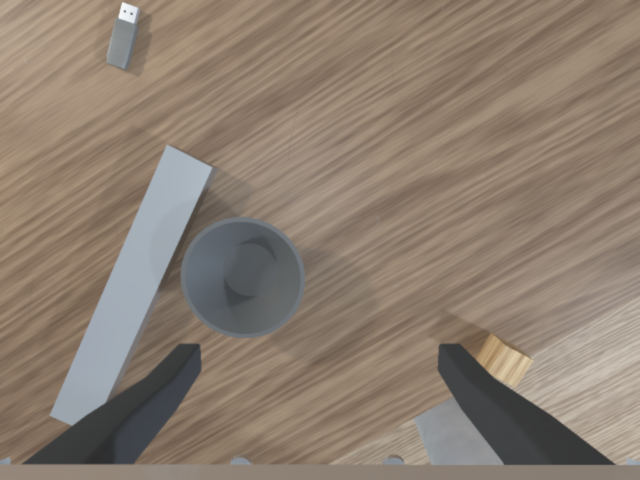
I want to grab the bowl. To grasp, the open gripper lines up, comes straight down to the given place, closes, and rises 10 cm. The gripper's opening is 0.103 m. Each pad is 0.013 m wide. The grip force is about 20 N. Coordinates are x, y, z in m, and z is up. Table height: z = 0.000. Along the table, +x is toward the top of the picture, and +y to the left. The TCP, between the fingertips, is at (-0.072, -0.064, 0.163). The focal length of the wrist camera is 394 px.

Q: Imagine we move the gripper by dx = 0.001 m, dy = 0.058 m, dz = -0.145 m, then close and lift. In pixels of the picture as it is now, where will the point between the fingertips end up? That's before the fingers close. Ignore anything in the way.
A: (247, 275)

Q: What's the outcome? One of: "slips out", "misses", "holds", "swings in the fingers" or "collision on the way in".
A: holds

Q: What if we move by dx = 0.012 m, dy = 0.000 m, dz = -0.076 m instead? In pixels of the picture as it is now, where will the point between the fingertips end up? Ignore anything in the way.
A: (320, 285)

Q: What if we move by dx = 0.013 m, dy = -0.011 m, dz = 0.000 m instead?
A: (344, 329)
